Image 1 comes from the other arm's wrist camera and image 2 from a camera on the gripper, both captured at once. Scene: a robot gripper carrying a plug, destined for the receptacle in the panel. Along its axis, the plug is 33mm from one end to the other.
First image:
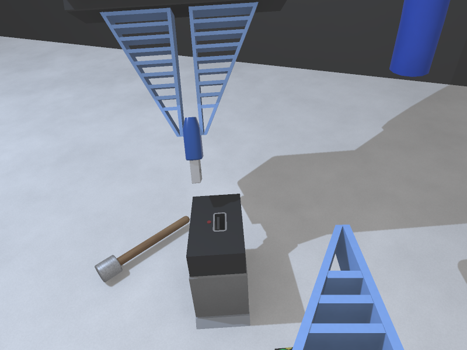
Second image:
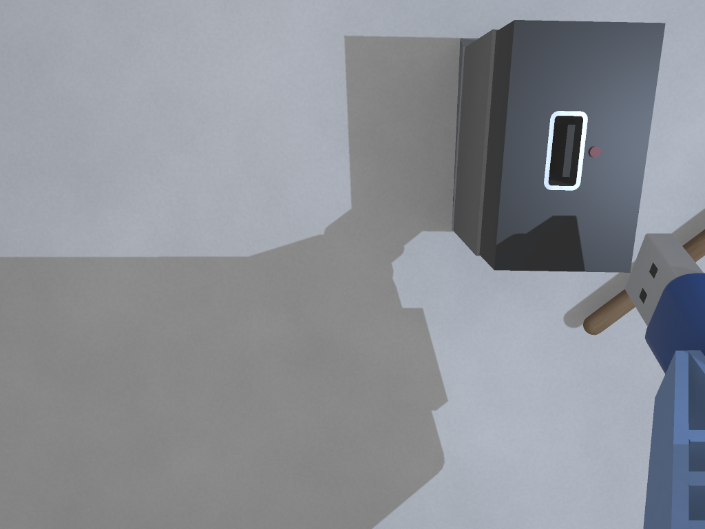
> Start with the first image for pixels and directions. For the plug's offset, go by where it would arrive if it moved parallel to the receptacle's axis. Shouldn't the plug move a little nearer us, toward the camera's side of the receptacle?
Yes
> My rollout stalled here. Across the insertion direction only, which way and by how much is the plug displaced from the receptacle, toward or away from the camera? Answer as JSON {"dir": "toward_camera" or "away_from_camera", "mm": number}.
{"dir": "away_from_camera", "mm": 18.4}
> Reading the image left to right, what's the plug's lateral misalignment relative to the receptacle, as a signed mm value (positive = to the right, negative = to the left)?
-9.1 mm
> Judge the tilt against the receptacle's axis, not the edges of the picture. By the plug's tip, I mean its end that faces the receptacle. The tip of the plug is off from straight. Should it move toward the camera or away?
away
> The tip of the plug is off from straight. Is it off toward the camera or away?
toward
